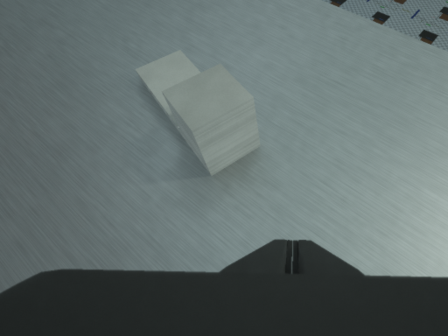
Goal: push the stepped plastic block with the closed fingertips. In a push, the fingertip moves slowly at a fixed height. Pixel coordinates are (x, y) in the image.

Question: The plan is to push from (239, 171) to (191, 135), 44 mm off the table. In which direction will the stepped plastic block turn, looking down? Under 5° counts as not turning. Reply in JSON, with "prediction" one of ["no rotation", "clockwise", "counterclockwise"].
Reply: {"prediction": "clockwise"}
